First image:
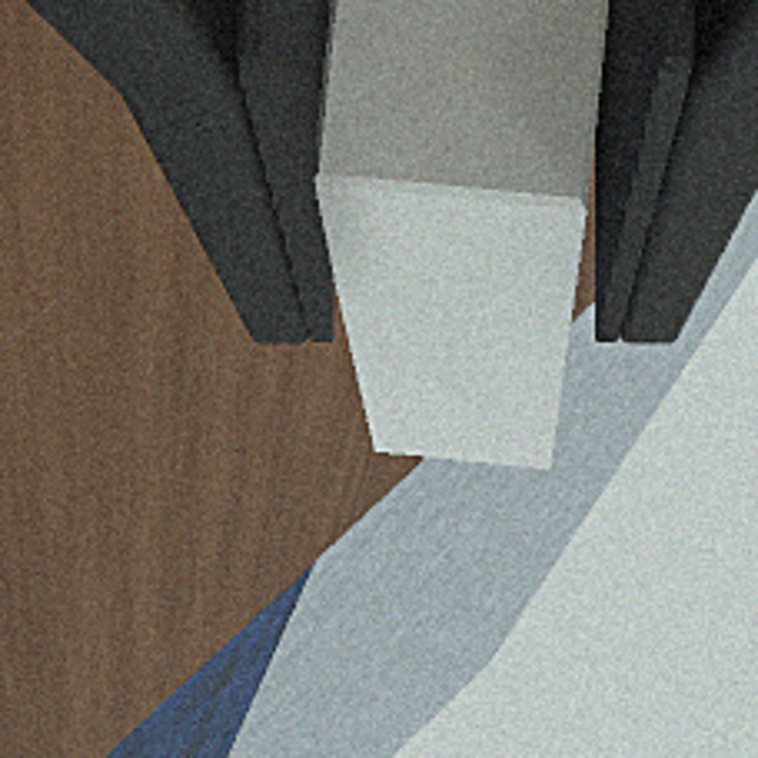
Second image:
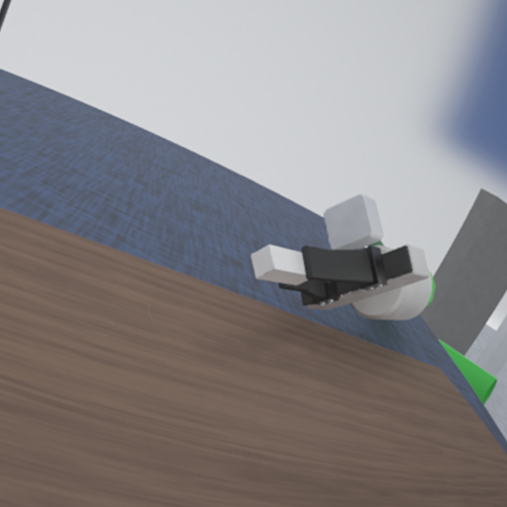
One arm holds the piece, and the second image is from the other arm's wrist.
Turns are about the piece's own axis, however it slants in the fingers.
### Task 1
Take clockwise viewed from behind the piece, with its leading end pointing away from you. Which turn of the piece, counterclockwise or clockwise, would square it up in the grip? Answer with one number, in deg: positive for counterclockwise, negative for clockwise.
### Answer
6
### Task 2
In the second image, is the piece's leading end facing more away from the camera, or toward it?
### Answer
Toward
